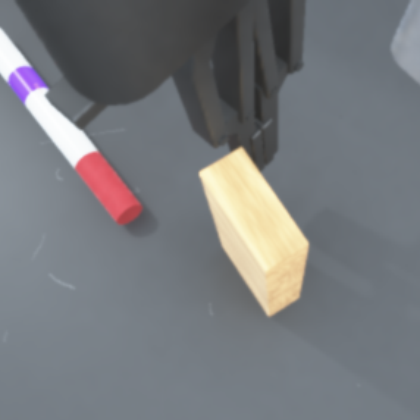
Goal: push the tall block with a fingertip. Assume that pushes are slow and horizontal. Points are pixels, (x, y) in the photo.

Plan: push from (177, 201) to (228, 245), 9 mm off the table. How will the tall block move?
It slides along with almost no turn.
